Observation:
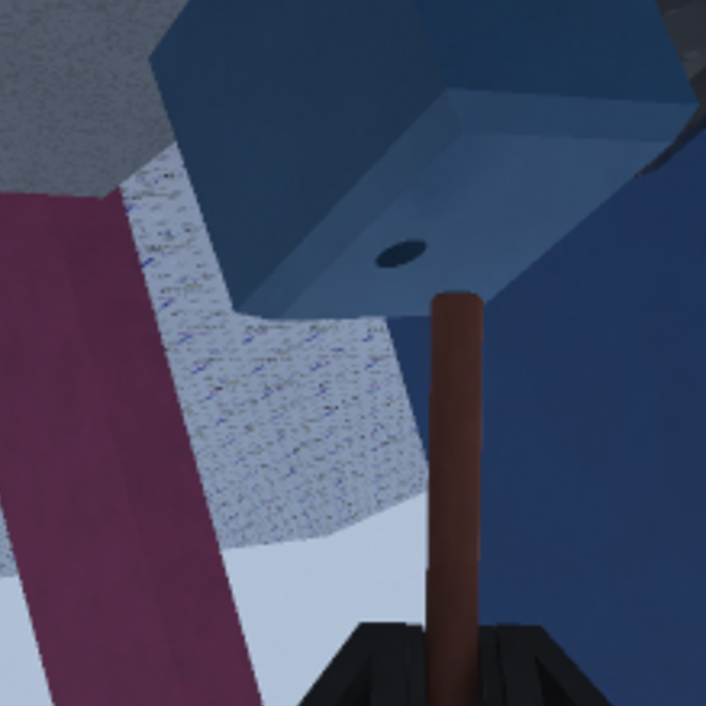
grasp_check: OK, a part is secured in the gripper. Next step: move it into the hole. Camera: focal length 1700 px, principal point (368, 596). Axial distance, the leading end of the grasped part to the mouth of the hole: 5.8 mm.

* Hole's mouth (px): (401, 254)
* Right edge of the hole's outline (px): (426, 244)
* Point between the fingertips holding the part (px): (449, 652)
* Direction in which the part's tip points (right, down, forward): [0.02, -0.99, 0.10]
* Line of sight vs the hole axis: 67°
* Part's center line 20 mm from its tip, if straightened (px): (532, 499)
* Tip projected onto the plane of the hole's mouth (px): (436, 240)

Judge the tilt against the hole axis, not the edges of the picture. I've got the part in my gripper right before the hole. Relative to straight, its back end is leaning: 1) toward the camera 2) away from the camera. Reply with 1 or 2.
2

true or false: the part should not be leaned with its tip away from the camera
false

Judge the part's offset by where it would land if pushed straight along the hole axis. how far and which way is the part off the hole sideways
3.4 mm right

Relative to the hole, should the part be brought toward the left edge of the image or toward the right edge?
It should be brought toward the left edge.

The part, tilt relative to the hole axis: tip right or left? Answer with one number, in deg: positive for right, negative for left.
+21

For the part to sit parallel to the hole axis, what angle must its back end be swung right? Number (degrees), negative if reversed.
+21
